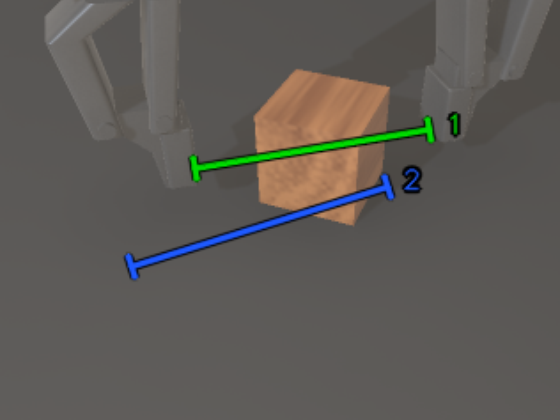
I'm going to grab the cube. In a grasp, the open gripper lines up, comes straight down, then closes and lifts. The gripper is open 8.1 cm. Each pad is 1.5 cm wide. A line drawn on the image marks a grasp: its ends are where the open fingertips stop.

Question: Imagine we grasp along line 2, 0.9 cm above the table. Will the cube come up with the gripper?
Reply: No
